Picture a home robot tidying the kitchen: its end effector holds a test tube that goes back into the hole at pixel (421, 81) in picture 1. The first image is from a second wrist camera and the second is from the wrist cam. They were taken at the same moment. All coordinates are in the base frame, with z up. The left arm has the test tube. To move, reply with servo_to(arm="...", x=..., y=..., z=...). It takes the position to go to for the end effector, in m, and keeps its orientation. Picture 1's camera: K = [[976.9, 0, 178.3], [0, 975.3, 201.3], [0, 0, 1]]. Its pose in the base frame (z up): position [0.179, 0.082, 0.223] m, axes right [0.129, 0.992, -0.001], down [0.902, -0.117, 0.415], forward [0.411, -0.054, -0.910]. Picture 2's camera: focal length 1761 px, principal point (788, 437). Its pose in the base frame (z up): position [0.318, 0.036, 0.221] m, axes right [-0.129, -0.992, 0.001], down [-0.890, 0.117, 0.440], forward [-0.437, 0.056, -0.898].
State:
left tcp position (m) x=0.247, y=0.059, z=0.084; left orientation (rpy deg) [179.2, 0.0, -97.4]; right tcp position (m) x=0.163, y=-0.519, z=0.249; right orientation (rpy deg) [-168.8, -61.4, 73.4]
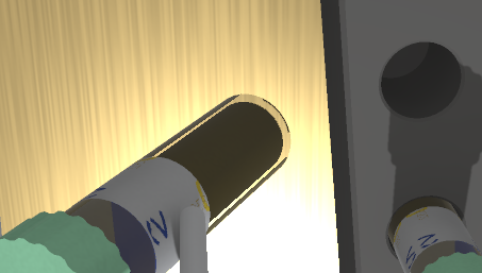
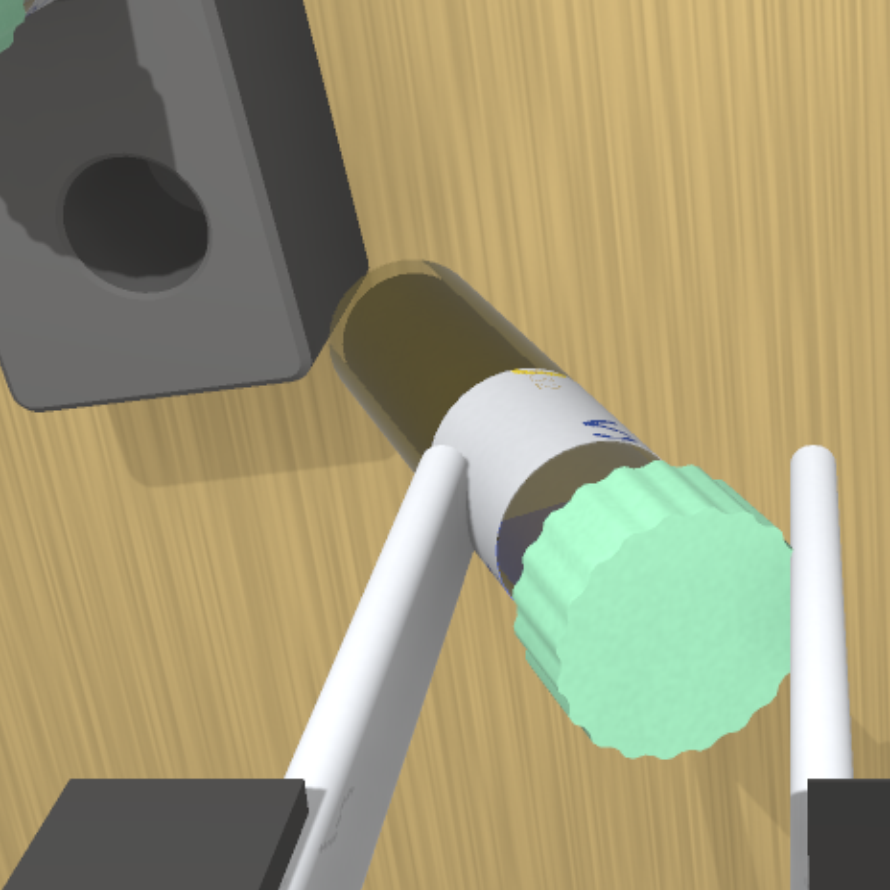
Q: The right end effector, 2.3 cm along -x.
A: servo_to(arm="right", x=0.140, y=-0.519, z=0.249)
